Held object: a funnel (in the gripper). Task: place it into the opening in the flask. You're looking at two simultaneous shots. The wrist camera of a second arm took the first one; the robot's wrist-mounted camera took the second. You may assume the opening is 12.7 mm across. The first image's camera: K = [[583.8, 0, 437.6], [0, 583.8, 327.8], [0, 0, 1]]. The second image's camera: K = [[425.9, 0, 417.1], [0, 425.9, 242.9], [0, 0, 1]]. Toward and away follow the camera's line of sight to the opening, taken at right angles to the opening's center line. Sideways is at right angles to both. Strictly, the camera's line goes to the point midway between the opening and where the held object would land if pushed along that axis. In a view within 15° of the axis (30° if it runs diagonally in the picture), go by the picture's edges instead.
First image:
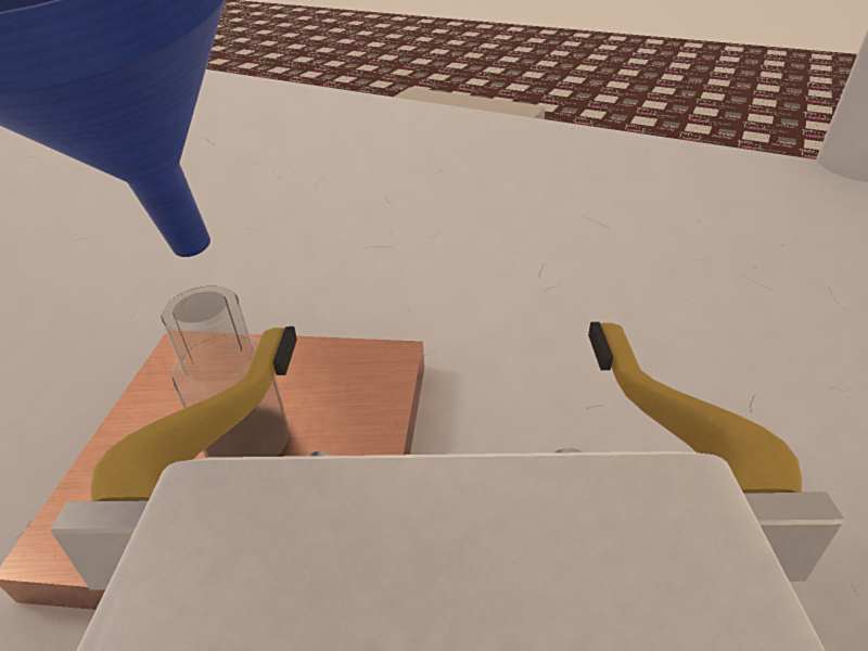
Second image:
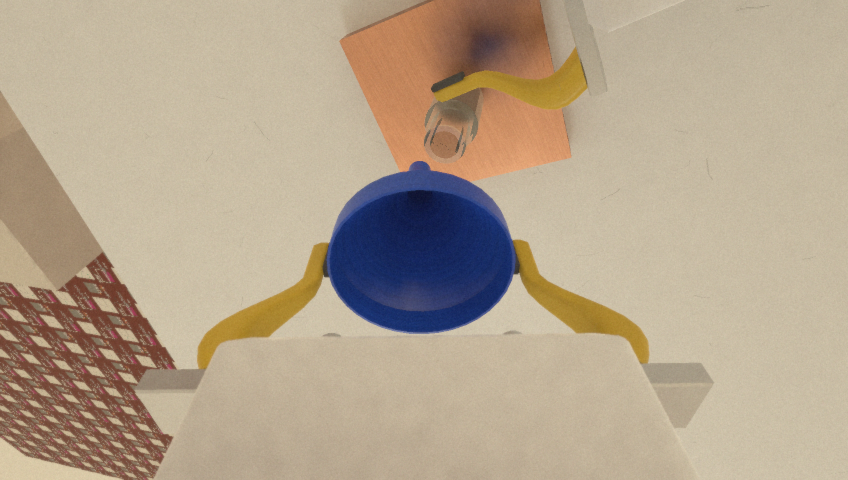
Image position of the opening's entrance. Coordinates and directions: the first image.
[199, 306]

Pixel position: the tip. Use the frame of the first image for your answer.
[191, 243]

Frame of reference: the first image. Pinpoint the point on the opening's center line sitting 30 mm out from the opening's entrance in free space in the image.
[159, 194]

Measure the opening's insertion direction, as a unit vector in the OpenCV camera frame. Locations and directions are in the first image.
[0.03, 0.77, 0.64]

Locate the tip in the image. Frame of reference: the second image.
[419, 170]

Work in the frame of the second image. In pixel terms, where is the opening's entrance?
[444, 145]

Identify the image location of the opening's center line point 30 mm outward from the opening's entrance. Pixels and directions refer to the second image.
[432, 181]

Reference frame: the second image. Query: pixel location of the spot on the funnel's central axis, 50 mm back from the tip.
[420, 239]

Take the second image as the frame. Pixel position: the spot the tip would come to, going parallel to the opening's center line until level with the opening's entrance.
[424, 158]

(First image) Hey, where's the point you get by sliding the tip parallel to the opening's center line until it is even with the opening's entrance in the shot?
[204, 280]

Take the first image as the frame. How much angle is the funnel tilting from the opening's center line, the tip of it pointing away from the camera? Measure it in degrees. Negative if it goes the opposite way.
10

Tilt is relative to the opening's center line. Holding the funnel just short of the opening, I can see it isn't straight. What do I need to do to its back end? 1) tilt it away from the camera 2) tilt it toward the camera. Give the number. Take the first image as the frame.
1

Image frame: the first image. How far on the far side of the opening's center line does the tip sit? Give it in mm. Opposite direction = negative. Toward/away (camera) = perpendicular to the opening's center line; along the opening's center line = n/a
10.9

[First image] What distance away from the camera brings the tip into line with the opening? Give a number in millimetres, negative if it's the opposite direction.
-10.9

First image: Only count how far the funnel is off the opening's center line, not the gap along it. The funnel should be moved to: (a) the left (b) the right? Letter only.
a

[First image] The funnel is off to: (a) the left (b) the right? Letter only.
b

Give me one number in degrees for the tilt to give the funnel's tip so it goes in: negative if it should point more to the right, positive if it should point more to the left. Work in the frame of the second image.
-10°

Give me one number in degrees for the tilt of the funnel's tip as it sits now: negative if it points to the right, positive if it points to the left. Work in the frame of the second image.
+10°

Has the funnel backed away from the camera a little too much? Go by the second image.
Yes

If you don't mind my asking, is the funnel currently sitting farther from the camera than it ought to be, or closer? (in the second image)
farther
